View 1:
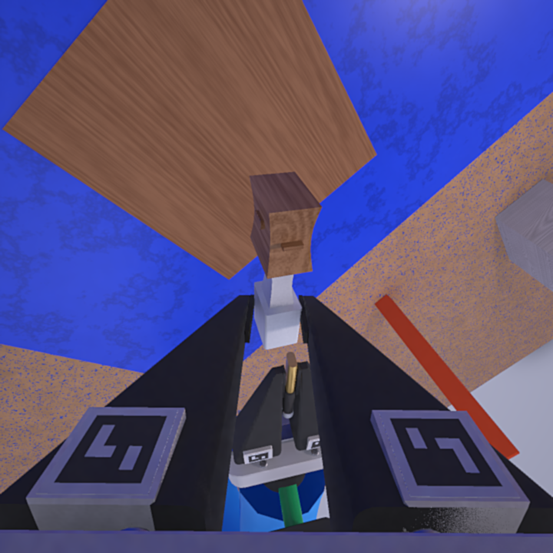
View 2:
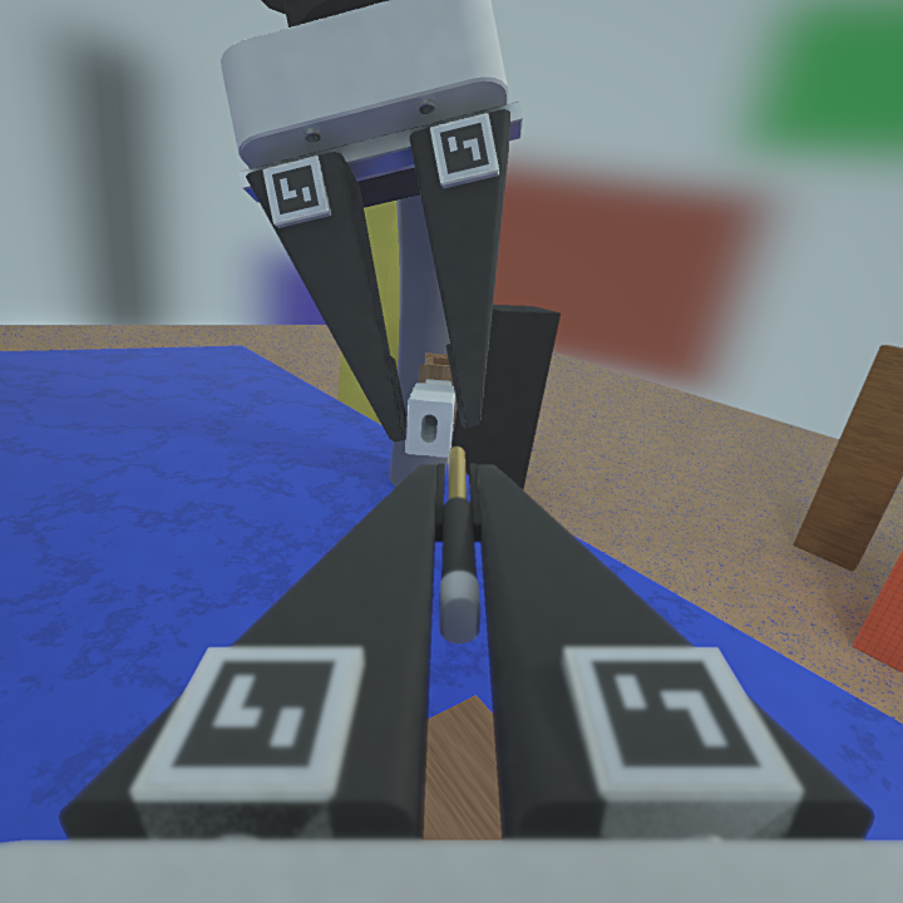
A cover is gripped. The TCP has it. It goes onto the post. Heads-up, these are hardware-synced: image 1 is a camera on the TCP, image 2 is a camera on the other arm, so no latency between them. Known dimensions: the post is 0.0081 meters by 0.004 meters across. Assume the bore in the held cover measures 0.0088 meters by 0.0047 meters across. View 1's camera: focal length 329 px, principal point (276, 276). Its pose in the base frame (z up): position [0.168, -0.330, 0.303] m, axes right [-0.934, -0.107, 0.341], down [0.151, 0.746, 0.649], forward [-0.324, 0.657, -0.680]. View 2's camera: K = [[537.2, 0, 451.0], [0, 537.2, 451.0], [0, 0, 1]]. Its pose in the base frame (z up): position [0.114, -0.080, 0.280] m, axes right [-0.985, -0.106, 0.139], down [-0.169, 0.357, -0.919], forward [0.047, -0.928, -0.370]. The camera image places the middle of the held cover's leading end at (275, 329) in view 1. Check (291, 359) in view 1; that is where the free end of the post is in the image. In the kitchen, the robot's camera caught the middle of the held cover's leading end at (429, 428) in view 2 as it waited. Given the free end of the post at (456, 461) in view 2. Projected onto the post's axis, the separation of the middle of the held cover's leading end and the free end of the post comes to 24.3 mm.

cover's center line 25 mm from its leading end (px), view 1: (277, 283)
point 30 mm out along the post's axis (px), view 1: (295, 320)
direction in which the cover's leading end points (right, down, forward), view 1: [-0.04, 0.75, 0.66]
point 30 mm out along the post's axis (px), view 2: (455, 418)
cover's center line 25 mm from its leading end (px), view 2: (435, 405)
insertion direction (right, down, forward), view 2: [0.00, 0.42, -0.91]
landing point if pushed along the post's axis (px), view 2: (425, 465)
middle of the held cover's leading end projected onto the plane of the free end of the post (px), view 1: (274, 360)

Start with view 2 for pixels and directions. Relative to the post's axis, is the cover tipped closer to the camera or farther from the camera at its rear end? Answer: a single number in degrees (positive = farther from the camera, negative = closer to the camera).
4

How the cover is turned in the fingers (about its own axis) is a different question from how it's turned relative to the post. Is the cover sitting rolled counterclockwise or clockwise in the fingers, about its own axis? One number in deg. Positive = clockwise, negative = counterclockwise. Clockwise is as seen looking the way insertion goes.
-17

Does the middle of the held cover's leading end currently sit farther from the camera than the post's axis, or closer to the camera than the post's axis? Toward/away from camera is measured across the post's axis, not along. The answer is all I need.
farther

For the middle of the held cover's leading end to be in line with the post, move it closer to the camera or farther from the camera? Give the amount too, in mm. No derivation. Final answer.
1.5 mm closer

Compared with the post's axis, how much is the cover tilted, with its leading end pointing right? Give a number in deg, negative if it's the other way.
-2

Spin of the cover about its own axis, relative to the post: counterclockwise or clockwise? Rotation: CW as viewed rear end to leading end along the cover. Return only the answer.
counterclockwise
